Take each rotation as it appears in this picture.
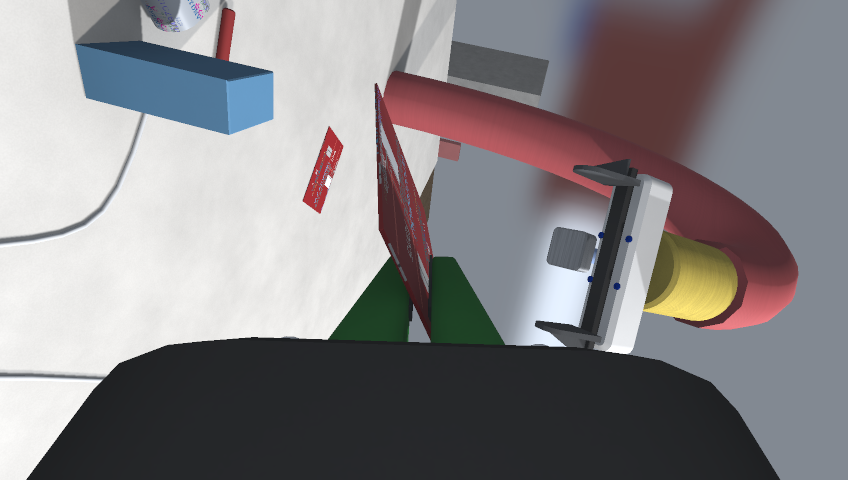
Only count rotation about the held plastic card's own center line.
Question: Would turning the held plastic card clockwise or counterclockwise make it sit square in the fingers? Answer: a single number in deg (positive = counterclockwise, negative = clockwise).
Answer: -18.1

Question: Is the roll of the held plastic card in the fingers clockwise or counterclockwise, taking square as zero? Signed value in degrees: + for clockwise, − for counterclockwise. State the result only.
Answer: -18.1

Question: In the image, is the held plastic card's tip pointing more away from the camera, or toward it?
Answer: Away
